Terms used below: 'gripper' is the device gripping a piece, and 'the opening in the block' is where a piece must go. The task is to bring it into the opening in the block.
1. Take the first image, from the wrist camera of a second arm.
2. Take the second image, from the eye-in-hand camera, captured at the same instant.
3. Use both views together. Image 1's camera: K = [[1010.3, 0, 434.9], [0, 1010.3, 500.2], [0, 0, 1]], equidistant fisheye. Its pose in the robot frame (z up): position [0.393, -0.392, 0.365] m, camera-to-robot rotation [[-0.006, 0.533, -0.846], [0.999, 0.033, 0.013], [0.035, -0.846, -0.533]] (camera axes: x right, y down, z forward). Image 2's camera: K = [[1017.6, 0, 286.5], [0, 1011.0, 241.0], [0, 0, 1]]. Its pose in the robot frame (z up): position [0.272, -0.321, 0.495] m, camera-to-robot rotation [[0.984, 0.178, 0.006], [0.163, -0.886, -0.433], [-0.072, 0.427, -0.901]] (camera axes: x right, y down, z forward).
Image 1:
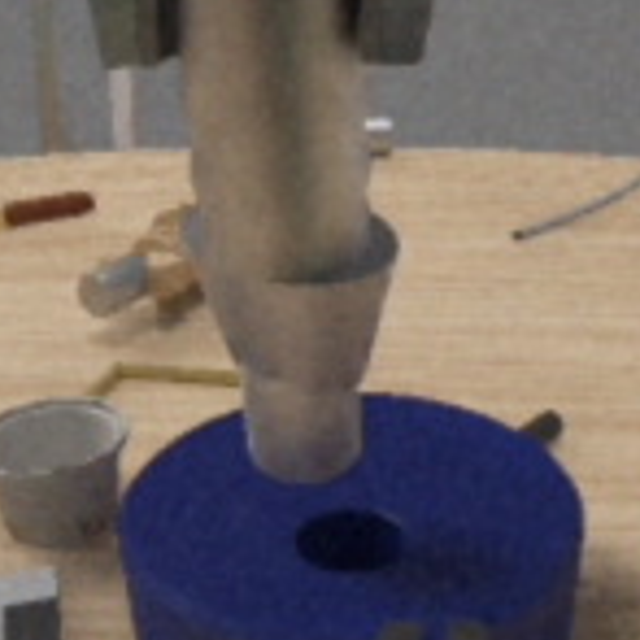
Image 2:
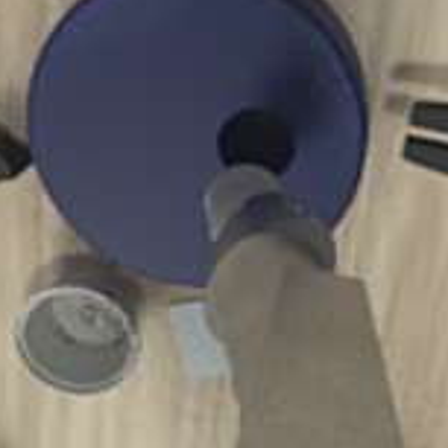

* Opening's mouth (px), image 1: [351, 538]
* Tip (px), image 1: [306, 445]
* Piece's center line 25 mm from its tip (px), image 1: [292, 309]
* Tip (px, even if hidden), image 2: [243, 198]
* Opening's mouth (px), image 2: [256, 145]
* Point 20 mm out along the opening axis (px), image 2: [247, 177]
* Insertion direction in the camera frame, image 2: [0.07, -0.43, 0.90]
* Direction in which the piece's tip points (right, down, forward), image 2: [-0.17, -0.47, 0.86]
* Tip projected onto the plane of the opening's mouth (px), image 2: [250, 171]
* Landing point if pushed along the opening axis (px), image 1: [309, 535]
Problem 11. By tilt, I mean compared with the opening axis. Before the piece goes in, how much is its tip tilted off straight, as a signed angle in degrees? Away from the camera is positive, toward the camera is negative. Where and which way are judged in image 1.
+14°
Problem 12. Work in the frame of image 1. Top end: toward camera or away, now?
toward
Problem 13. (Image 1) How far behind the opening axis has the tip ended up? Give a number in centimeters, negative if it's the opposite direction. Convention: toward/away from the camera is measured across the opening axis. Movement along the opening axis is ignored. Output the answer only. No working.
0.10
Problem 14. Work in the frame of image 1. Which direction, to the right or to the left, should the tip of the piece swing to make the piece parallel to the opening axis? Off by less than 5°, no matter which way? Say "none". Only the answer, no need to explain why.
none
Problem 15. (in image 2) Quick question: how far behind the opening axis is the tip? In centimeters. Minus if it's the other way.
0.66
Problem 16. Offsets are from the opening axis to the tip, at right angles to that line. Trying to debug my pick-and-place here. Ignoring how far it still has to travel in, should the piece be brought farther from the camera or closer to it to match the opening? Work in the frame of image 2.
Closer
